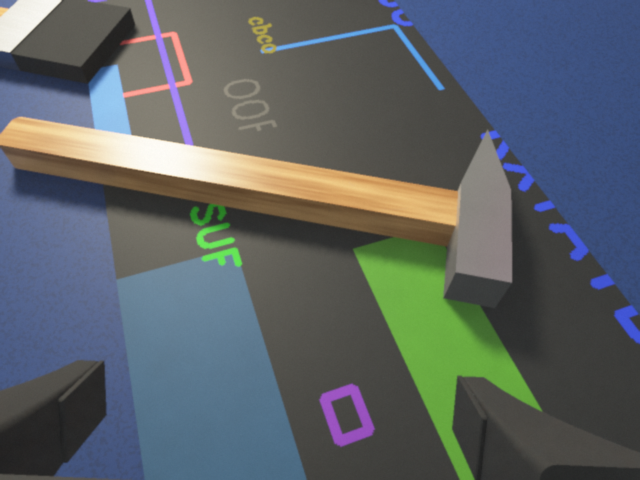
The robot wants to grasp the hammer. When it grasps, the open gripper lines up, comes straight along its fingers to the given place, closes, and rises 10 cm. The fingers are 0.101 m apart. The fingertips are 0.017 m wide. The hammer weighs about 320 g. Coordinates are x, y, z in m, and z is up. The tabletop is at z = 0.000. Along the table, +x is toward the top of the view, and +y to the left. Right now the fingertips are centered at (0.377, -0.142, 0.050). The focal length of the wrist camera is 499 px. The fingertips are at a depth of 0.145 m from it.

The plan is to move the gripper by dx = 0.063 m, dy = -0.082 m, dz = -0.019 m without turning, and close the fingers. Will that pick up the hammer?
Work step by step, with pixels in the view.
Open fingertips: (370, 246) and (625, 256)
Their height above the table: 0.031 m
Way in: clear.
Between the pads: nothing. They close 0.003 m to the side of it.
Answer: No
